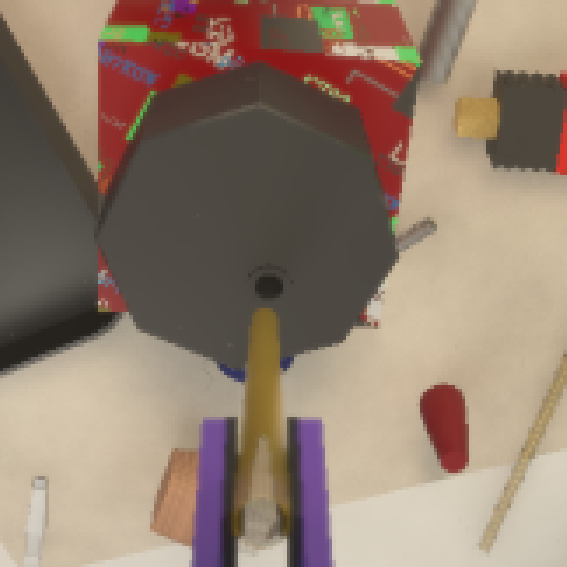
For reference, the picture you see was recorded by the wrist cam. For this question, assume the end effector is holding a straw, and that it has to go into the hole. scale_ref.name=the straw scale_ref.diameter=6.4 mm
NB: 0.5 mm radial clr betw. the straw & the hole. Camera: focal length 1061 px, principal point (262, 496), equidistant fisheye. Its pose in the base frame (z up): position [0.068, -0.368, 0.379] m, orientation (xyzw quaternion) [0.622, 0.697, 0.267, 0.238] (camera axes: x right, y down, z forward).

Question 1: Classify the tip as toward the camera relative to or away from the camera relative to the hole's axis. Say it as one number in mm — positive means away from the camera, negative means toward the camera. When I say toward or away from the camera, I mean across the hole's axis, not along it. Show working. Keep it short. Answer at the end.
Tip at (264, 319), hole at (269, 286)
Gap along the axis ≈ 9.5 mm
Pushed straight in, it lands at (264, 300)
Its miss has a component of 13.2 px away from the camera
Scale that way ≈ 3.34 px/mm
Offset = 13.2 / 3.34 = 4.0 mm
Answer: 4.0
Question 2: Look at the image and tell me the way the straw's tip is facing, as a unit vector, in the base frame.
[0.40, 0.05, -0.91]
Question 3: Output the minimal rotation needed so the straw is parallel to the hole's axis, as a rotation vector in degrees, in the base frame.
[-3, 24, 0]
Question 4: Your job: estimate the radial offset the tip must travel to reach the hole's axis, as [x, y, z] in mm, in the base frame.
[-4.1, 0.7, 0.0]
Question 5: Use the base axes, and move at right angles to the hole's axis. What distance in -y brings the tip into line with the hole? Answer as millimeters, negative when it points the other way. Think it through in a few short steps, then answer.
Move right ≈ 1.2 mm, along [-0.12, 0.99, 0.00]
Move away from the camera ≈ -4.0 mm, along [0.99, 0.12, 0.00]
y: 1.2 × 0.99 + -4.0 × 0.12 = 0.7 mm
Answer: -0.7
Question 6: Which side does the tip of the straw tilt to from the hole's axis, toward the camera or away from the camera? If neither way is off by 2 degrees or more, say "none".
Away
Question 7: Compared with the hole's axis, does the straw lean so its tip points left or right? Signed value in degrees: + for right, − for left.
0
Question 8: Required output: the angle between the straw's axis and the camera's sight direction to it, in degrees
8
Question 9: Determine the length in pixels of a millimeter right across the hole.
3.9
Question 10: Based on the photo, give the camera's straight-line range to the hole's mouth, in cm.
27.1 cm
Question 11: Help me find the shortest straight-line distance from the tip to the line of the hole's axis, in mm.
4.1
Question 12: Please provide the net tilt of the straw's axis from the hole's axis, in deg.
24
